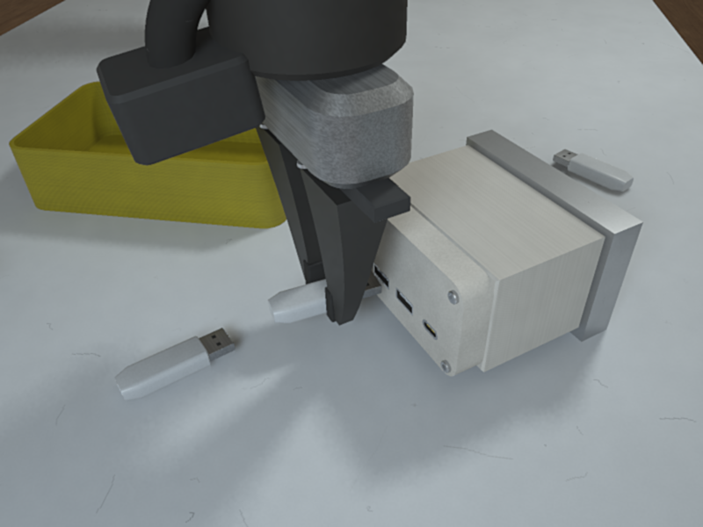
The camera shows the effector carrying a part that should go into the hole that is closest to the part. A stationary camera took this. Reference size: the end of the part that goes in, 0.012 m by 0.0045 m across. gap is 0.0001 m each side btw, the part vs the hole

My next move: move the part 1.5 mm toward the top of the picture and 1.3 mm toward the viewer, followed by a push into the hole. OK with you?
Not yet. Tilt the part's rear end 4.7 degrees toward the bottom of the picture and 4.9 degrees toward the viewer, pivoting on its tip. Then make that move, and slide it straight in.
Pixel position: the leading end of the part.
x=376, y=281
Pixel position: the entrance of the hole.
x=381, y=276
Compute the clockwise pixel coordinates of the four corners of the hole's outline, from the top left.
x=374, y=264, x=388, y=279, x=388, y=287, x=374, y=272
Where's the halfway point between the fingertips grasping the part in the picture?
x=328, y=300
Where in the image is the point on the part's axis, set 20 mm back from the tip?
x=334, y=293
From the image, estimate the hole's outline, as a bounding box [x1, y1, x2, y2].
[374, 264, 388, 287]
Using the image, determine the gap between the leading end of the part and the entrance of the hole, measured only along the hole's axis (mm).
2.6
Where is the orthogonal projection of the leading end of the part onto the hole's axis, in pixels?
x=376, y=277
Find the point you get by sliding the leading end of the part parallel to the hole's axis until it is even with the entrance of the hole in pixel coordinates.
x=381, y=279
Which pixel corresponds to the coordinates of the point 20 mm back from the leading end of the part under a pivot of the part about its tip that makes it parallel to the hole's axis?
x=337, y=296
